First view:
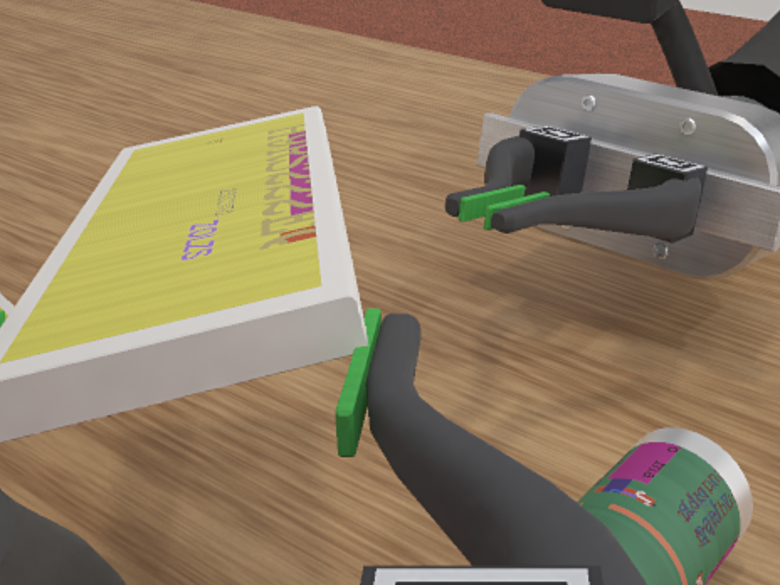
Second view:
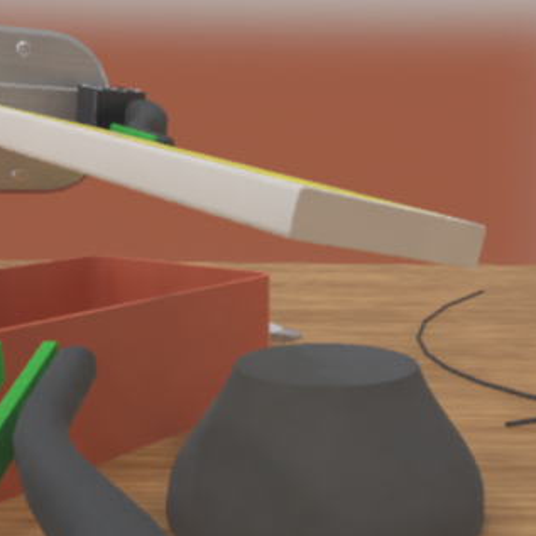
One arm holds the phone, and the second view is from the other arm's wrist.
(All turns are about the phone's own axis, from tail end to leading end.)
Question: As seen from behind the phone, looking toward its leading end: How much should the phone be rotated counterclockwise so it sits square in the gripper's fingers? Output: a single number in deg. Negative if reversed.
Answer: -10
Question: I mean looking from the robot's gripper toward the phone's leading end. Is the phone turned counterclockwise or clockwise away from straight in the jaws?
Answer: counterclockwise
